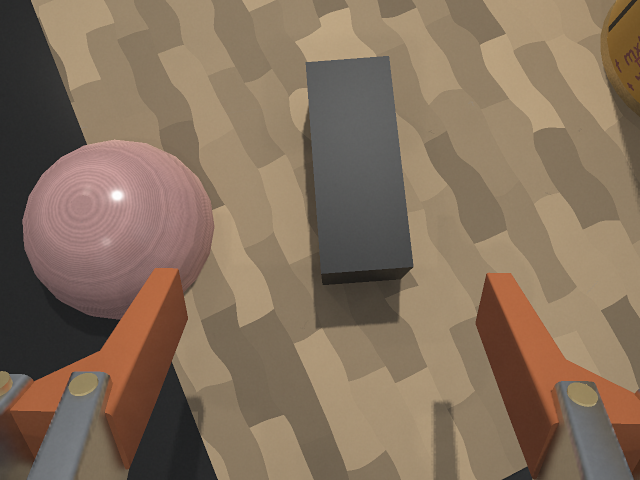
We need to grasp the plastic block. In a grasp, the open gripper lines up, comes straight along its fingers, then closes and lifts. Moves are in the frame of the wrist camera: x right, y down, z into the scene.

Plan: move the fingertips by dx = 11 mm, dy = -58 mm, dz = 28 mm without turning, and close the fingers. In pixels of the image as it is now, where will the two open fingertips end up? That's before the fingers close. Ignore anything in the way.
[245, 93] and [485, 95]

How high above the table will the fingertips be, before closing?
37 mm

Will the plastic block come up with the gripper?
No.
